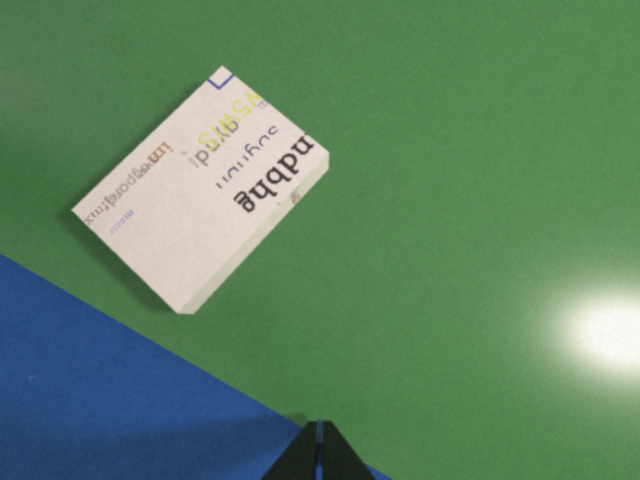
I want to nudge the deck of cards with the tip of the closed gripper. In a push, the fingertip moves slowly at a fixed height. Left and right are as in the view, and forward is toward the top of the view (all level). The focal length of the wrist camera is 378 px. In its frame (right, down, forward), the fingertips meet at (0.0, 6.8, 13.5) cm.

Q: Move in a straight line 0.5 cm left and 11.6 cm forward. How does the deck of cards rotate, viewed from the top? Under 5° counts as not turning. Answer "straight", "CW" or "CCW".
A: CCW
